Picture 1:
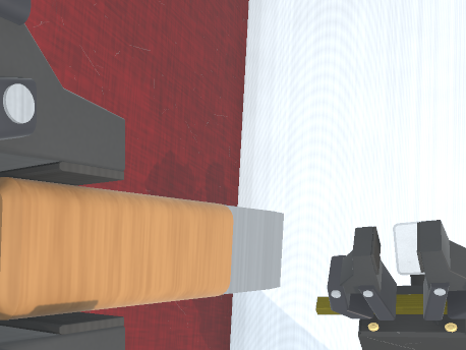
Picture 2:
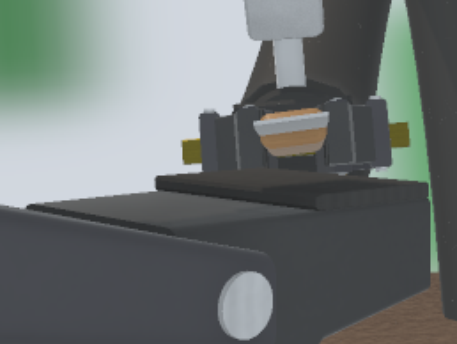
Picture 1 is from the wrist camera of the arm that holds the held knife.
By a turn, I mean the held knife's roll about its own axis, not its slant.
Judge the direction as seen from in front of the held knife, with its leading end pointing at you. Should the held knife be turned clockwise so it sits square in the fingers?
Yes

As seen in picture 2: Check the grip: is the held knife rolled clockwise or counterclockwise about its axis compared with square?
Counterclockwise

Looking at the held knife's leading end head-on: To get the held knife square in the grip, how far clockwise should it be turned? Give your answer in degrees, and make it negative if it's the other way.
+3
